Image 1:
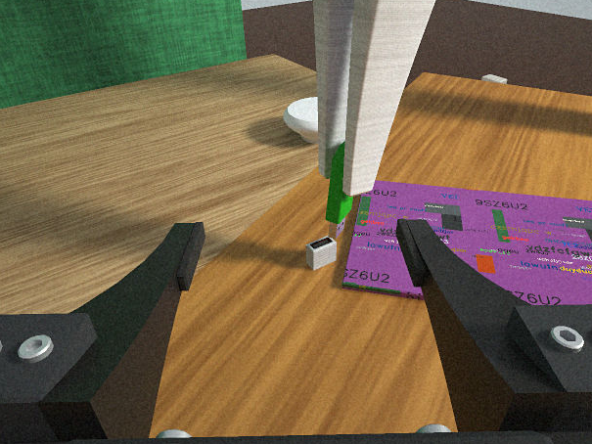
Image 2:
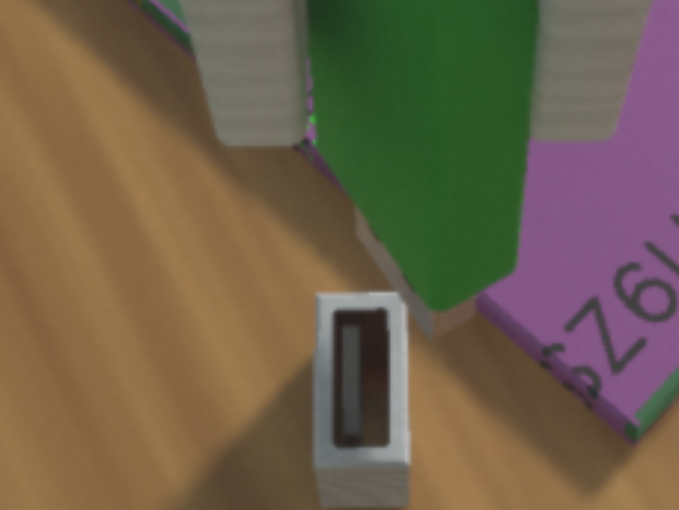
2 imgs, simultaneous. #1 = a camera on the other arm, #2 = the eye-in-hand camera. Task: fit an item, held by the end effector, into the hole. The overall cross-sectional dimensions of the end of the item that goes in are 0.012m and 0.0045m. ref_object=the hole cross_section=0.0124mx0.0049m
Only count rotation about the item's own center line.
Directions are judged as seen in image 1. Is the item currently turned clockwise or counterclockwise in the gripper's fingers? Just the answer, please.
counterclockwise

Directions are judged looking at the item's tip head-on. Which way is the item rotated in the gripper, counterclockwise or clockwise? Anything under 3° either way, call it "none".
clockwise

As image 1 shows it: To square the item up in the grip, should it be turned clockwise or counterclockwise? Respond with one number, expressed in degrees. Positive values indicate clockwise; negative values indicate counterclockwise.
31

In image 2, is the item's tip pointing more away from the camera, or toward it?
away

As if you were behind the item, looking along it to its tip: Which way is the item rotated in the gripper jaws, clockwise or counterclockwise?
counterclockwise
